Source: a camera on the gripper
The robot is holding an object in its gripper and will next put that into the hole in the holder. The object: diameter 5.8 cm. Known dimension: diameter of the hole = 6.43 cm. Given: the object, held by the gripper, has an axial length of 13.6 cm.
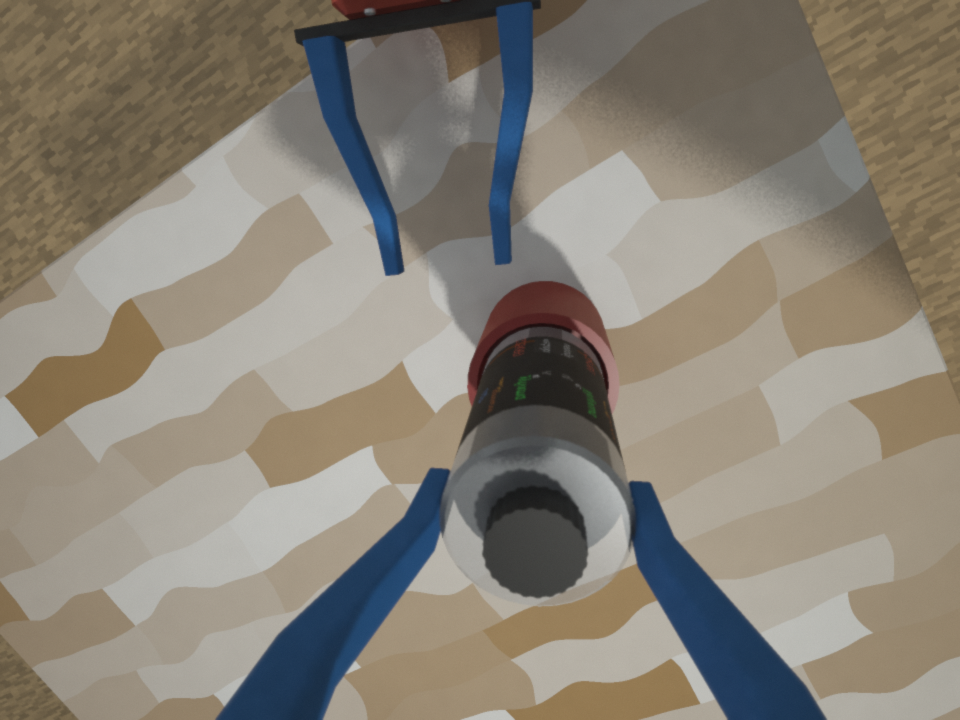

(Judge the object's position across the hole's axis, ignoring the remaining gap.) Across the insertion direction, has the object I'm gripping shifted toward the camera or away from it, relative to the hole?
It has shifted toward the camera.

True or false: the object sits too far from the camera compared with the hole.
False

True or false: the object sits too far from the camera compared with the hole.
False
